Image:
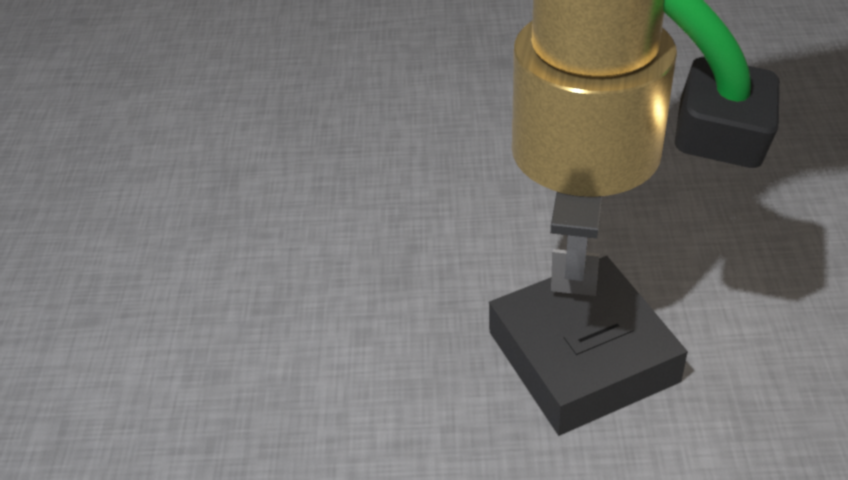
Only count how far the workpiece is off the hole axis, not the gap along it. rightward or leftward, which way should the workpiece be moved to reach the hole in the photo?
rightward
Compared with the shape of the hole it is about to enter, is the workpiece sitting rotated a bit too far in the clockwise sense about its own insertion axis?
Yes
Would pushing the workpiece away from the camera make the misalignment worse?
Yes
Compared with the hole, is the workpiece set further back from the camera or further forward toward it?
Further back
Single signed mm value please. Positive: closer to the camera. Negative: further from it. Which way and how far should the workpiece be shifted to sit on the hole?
21.7
